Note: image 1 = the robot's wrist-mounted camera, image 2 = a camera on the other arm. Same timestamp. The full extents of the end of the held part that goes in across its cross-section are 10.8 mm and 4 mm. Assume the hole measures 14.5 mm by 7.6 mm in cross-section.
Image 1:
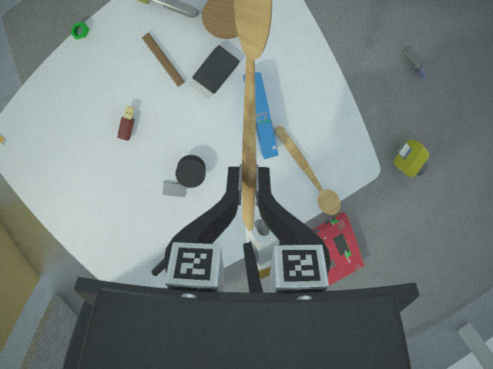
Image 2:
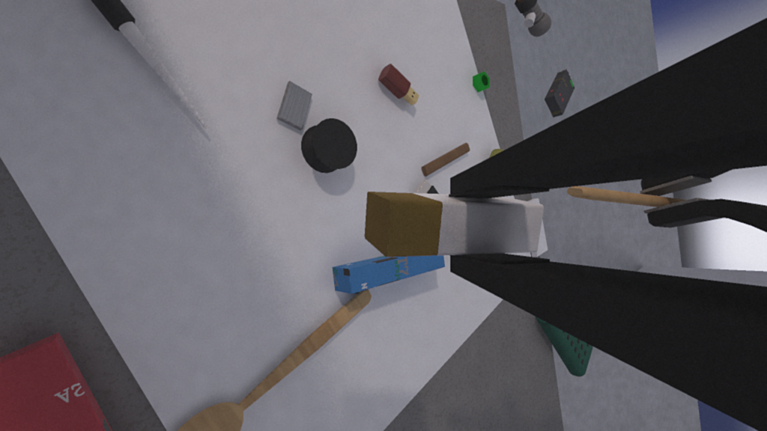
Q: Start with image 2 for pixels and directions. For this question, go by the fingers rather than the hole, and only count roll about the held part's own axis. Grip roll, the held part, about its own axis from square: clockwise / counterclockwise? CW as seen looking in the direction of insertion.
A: Counterclockwise
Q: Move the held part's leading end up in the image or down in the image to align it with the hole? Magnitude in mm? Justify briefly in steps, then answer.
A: Leading end at (574, 191), hole at (517, 222)
Gap along the axis ≈ 16.0 mm
Pushed straight in, it lands at (536, 189)
Its miss has a component of 32.8 px up in the image
Scale that way ≈ 2.99 px/mm
Offset = 32.8 / 2.99 = 11.0 mm
Final answer: 11.0 mm down
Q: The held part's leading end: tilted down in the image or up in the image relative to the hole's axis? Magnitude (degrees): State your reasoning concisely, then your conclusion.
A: Leading end at (574, 191)
30 mm back along its center line: (637, 199)
If it were straight, that would be at (636, 194)
The difference has a component of 4.7 px down in the image
At about 2.74 px/mm, that's 4.7 / 2.74 = 1.7 mm
Its tail end leans asin(1.7 / 30) = 3° that way, so its leading end points up in the image
Final answer: 3 degrees up
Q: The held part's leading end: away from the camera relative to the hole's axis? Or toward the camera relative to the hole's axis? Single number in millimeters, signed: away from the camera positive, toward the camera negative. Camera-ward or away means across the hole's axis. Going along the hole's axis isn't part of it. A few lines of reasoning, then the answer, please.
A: Image 2: leading end at (574, 191), hole at (517, 222)
Image 1: leading end at (247, 226), hole at (261, 227)
Let g be the gap along the axis, d the offset away from image 2's camera, and s the offset downward in image 2
s ≈ -11.0 mm
In image 2 it looks 18.1 mm out along the axis: 0.76 g - 0.65 d - 0.04 s = 18.1
In image 1 it looks 0.5 mm out along the axis: 0.59 g + 0.77 d + 0.23 s = 0.5
Solving: g = 16.1 mm, d = -8.4 mm
Final answer: -8.4
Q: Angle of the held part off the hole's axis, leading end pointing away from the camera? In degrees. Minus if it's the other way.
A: +1
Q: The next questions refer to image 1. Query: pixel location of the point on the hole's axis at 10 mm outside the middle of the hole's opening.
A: (261, 217)
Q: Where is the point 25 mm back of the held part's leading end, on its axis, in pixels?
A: (248, 198)
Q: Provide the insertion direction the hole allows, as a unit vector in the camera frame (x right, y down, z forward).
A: [0.05, 0.71, 0.70]
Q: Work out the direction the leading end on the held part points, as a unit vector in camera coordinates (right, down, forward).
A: [-0.01, 0.71, 0.70]
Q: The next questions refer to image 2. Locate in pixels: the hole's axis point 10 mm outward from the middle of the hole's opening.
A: (540, 222)
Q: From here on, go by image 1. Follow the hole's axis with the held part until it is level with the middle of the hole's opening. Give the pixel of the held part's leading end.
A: (249, 241)
